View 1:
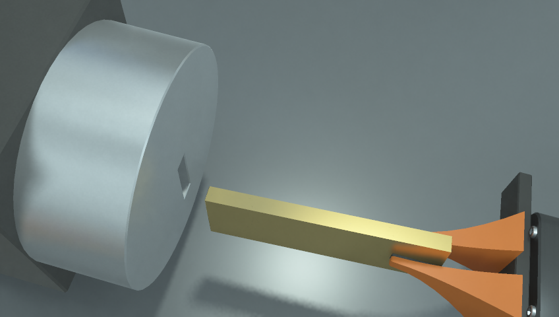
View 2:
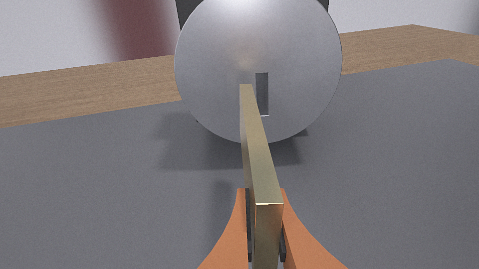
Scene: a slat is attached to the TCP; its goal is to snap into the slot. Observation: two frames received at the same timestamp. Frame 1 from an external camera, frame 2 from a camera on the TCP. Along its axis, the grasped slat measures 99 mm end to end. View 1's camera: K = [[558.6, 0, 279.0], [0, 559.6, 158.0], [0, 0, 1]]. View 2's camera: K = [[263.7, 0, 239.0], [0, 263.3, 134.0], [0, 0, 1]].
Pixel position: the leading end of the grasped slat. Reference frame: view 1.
[209, 209]

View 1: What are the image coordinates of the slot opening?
[184, 177]

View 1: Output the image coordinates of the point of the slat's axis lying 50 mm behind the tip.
[324, 233]

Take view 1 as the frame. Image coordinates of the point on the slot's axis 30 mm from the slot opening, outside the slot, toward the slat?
[249, 194]

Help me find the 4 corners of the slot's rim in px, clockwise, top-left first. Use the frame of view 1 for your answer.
[184, 153], [190, 183], [184, 198], [178, 169]

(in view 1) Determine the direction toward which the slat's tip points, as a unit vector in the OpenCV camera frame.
[-0.98, -0.19, 0.11]

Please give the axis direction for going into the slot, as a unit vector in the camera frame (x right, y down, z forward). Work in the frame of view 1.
[-0.96, -0.26, 0.07]

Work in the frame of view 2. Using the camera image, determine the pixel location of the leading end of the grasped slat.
[245, 107]

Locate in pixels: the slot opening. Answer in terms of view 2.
[262, 95]

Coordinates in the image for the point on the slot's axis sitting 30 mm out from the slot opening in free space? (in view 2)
[266, 116]

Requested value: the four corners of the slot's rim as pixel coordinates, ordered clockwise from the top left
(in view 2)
[255, 73], [268, 73], [268, 115], [257, 116]

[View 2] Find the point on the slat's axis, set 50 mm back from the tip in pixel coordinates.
[252, 149]

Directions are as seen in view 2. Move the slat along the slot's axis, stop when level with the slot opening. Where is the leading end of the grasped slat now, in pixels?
[244, 96]

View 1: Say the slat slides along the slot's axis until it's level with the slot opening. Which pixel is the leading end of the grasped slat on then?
[175, 199]

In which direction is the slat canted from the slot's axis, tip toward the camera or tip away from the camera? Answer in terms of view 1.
Away

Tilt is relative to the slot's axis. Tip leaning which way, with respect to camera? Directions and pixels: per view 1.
Away from the camera.

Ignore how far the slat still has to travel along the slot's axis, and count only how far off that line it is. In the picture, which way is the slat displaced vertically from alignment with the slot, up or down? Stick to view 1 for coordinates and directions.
Down

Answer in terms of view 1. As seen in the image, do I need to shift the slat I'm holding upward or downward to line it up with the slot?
upward

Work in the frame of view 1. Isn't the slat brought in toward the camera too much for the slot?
Yes

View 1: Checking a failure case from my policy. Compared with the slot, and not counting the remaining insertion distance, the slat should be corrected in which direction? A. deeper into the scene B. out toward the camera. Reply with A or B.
A

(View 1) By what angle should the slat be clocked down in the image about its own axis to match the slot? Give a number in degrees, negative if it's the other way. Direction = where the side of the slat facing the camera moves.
4.1

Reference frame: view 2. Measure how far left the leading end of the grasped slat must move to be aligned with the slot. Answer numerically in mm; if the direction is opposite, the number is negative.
-11
